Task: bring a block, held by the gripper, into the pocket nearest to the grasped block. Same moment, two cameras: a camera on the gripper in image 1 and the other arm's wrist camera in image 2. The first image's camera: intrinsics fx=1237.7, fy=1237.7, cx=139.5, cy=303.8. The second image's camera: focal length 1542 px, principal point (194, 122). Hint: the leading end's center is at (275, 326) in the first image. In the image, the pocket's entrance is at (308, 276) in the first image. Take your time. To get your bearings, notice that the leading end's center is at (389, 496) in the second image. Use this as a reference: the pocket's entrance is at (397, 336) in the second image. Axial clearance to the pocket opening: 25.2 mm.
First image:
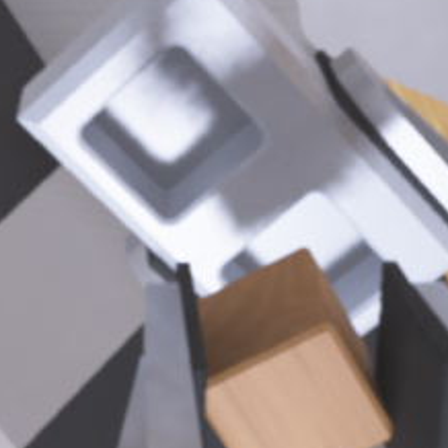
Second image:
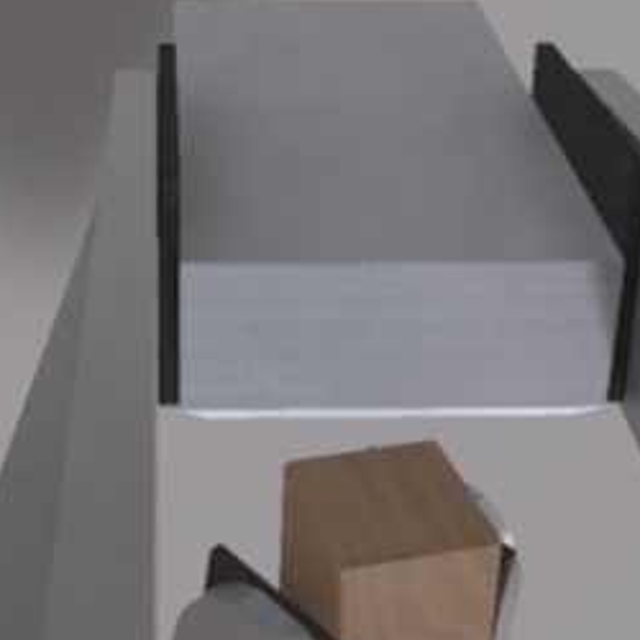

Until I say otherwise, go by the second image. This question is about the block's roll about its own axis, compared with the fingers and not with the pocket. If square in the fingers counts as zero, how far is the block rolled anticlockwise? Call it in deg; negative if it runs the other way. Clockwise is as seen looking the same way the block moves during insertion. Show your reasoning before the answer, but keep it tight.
Across its leading end, its midline runs from (313, 508) to (463, 484)
Square in the fingers, that would run from (336, 531) to (438, 462)
So it's rolled about 30° anticlockwise
Answer: 30

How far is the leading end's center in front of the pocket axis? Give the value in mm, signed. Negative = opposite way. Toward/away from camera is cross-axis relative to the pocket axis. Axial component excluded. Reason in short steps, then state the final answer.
The second image: leading end at (389, 496), pocket at (397, 336)
The first image: leading end at (275, 326), pocket at (308, 276)
Let g be the gap along the axis, d the offset away from the second image's camera, and s the offset to the right in the second image
s ≈ 0.2 mm
In the second image it looks 16.5 mm out along the axis: 0.85 g - 0.52 d = 16.5
In the first image it looks -5.8 mm across the axis (right is positive): -0.58 d - 0.81 s = -5.8
Solving: g = 25.4 mm, d = 9.7 mm
Answer: -9.7

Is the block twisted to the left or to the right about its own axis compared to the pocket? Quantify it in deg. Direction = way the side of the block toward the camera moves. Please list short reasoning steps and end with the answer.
Across its leading end, its midline runs from (313, 508) to (463, 484)
Matched to the pocket, that would run from (309, 497) to (468, 495)
So it's rolled about 13° to the right
Answer: Right, 13 degrees
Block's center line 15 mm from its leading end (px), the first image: (288, 387)
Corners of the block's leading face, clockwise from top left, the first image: (189, 306), (303, 247), (360, 345), (248, 399)
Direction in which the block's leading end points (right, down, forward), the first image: [-0.01, -0.47, 0.88]
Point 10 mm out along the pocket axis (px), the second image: (391, 427)
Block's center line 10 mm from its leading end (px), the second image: (383, 572)
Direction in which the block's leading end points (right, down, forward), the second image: [0.00, -0.91, -0.41]
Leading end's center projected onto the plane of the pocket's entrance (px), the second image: (403, 284)
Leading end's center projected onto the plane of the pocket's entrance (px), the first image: (257, 242)

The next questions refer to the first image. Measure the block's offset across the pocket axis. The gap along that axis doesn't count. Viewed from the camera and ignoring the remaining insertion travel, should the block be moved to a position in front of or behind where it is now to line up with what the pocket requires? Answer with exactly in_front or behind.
behind
